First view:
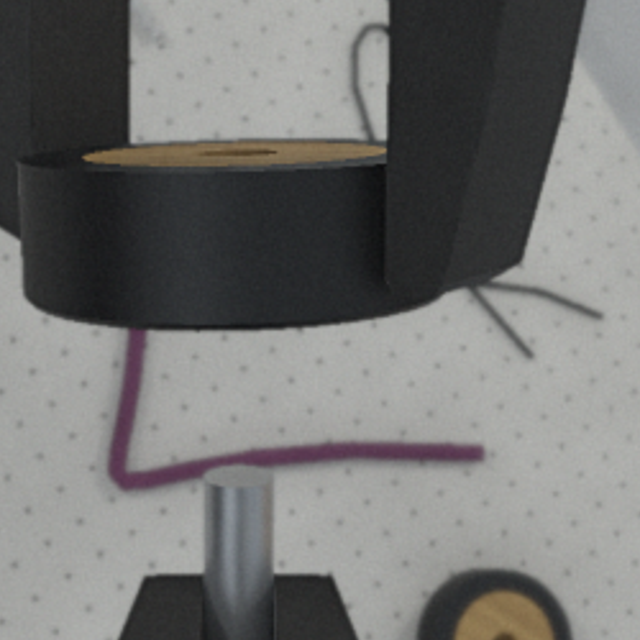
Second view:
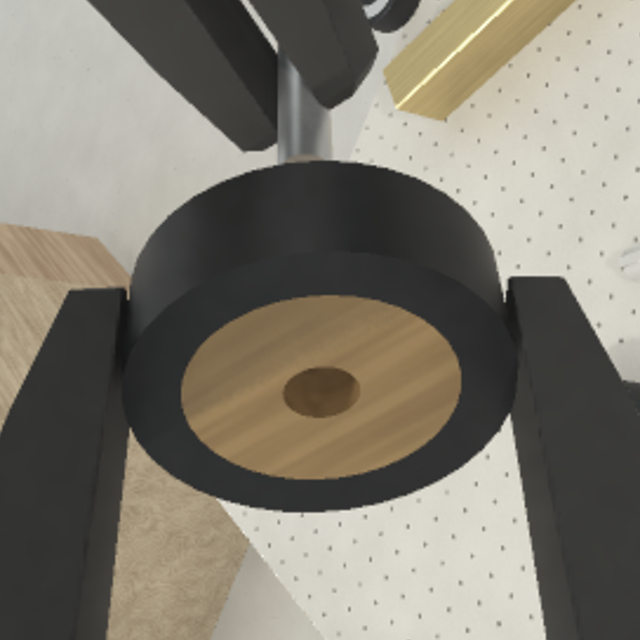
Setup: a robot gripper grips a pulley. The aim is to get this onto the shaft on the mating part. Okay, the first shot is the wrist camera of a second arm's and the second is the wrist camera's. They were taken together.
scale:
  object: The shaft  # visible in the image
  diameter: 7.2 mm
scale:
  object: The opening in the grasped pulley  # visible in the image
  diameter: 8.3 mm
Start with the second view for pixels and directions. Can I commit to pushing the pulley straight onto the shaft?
Not yet. Tilt the pulley's back end 2° left, pivoting on its leading end. Move the pulley 0.09 cm left and 0.09 cm closer to the camera. Then slide it straight on.
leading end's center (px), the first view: (238, 291)
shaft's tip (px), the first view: (239, 476)
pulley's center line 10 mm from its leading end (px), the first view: (236, 191)
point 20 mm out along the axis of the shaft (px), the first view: (240, 279)
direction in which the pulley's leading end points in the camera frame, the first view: [0.02, 0.99, 0.11]
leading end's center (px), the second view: (314, 293)
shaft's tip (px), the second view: (305, 175)
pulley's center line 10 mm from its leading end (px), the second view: (319, 363)
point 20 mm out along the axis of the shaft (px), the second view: (307, 297)
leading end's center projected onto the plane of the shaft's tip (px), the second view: (312, 180)
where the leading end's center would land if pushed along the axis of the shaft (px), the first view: (238, 472)
